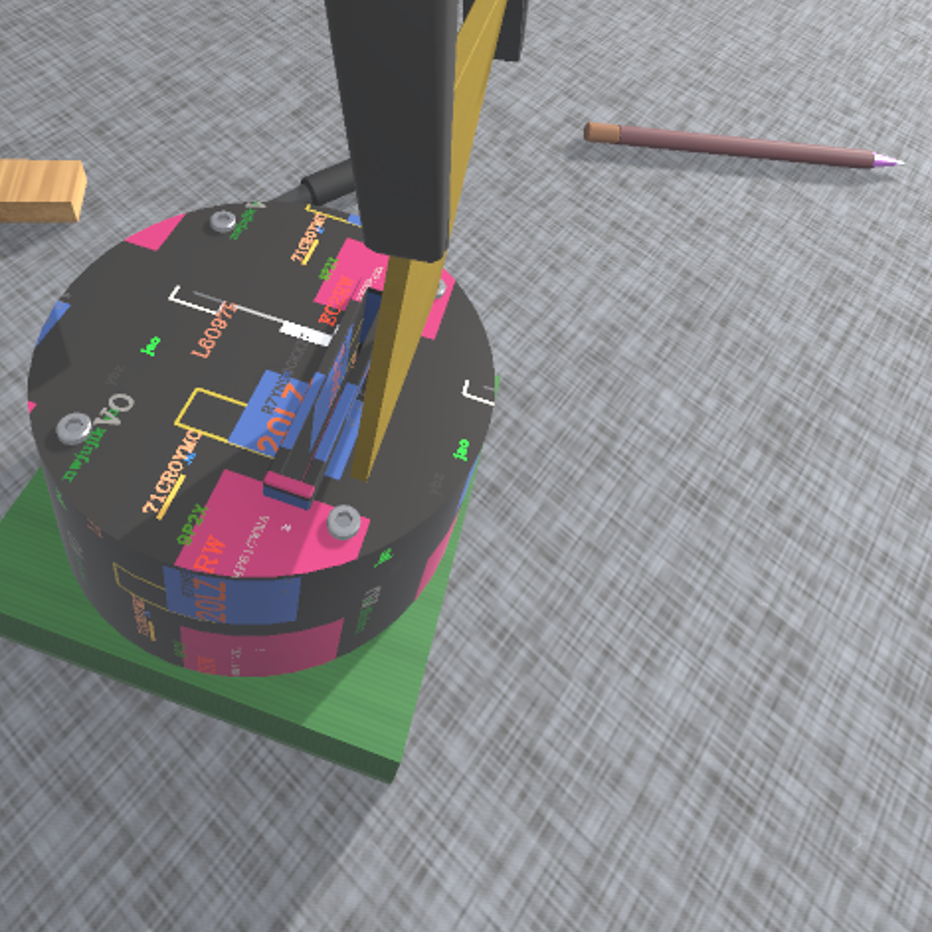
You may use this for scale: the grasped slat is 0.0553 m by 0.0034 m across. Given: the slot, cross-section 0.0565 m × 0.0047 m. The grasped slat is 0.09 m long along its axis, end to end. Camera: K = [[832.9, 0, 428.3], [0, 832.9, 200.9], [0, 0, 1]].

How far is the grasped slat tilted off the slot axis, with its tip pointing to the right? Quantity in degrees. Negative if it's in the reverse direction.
0.0
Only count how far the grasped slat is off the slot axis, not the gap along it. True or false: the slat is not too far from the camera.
True
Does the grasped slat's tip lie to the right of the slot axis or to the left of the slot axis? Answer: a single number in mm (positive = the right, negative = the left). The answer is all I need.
13.4
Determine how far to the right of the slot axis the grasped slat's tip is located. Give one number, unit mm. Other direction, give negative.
13.4
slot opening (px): (338, 373)
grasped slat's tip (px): (398, 375)
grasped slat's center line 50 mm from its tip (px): (433, 212)
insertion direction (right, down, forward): [-0.16, 0.74, 0.65]
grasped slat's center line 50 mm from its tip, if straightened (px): (433, 212)
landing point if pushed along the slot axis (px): (394, 392)
